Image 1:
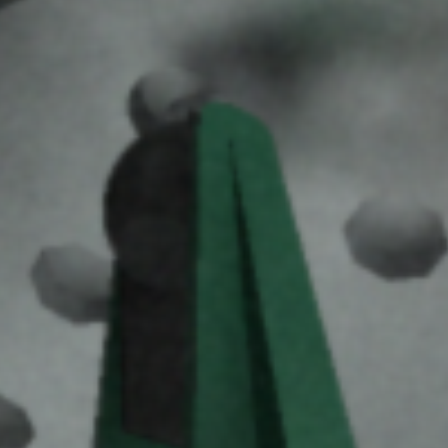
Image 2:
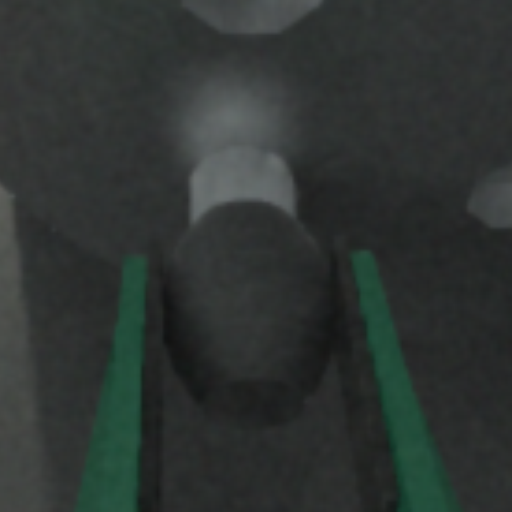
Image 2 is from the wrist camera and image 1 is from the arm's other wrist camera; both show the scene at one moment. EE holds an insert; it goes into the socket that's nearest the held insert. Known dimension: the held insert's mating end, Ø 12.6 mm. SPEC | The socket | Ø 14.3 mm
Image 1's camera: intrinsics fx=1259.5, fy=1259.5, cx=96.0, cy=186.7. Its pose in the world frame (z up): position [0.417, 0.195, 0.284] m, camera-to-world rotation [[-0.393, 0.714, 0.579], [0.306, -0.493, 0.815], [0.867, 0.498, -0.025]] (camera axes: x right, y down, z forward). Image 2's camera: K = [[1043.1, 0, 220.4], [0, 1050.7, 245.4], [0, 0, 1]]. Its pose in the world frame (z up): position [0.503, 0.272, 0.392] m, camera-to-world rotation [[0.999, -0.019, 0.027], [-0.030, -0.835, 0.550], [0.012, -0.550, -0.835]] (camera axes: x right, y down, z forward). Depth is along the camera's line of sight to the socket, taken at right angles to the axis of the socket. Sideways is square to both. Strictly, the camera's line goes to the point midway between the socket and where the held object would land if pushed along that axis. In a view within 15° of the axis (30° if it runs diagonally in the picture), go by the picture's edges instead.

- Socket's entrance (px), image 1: x=175, y=112
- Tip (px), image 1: x=204, y=129
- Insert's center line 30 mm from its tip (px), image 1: x=162, y=248
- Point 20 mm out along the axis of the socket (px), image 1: x=136, y=180
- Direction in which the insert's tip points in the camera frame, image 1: [0.24, -0.52, 0.82]
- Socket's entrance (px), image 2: x=242, y=199
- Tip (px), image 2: x=241, y=179
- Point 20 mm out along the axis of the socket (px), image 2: x=249, y=338
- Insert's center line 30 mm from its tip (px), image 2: x=252, y=395
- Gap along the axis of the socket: 0.6 mm
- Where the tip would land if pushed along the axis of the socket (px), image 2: x=241, y=175
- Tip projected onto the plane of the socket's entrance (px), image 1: x=205, y=128
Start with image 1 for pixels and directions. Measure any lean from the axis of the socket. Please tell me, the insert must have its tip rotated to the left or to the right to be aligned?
To the right.
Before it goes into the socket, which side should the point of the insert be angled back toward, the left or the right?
It should be angled back toward the right.
